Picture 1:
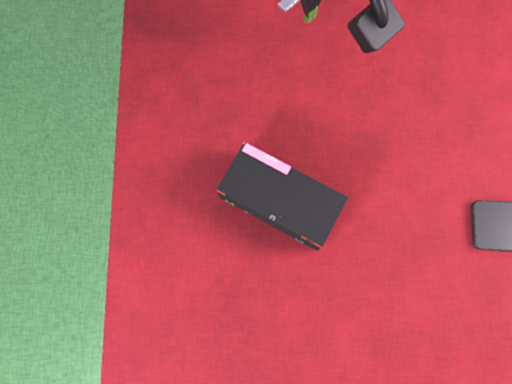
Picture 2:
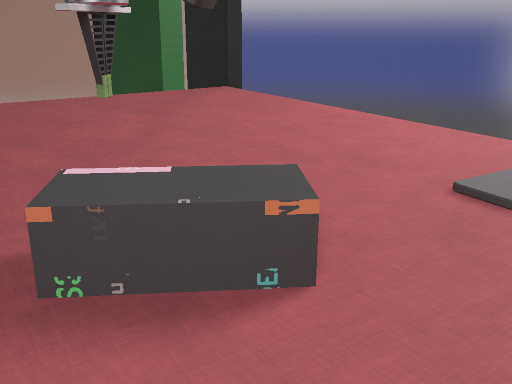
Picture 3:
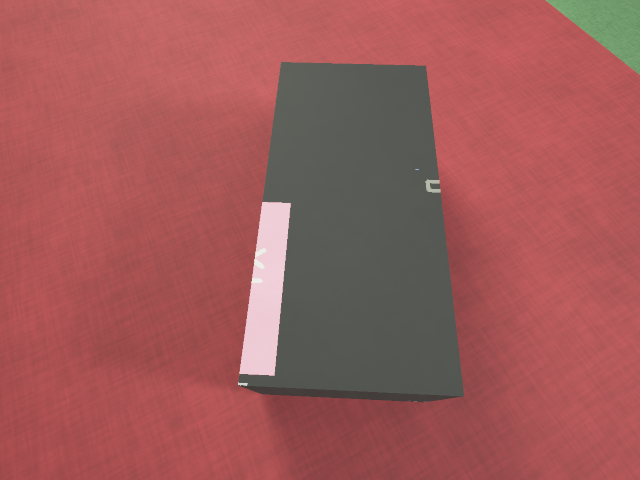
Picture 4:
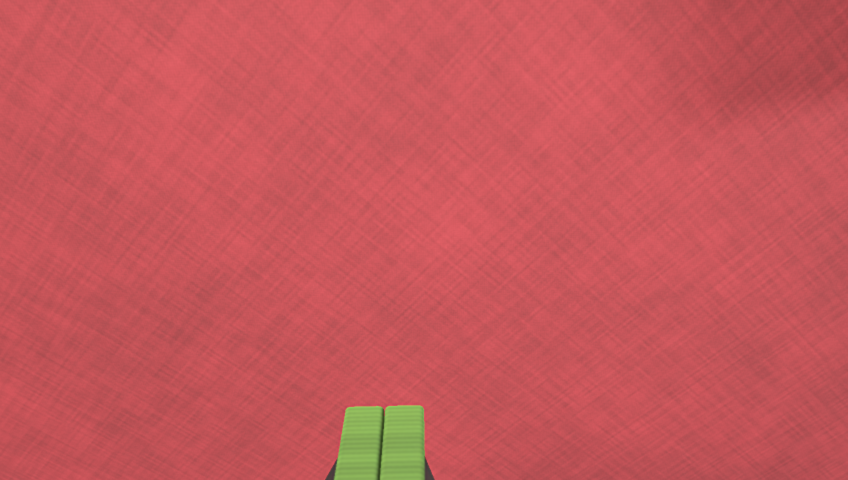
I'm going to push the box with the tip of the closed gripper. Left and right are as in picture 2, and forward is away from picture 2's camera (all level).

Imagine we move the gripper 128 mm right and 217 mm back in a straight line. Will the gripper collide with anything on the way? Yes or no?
No
